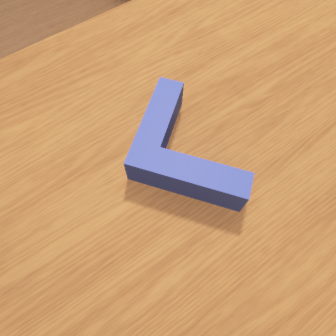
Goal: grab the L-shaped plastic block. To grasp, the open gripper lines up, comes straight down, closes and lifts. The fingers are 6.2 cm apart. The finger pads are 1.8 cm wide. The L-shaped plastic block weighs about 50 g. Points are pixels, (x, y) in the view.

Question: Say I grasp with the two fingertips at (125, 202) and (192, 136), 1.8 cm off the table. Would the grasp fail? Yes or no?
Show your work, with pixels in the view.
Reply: Way in: clear.
The fingers overlap it by 0.6 cm from their tips.
Width at the pads: 2.6 cm
Once gripped, the pads press on it head-on.
Weight: about 50 g
Center of mass: (175, 151), 1.6 cm horizontally from the middle of where it's gripped
The pads can hold that.
Answer: No
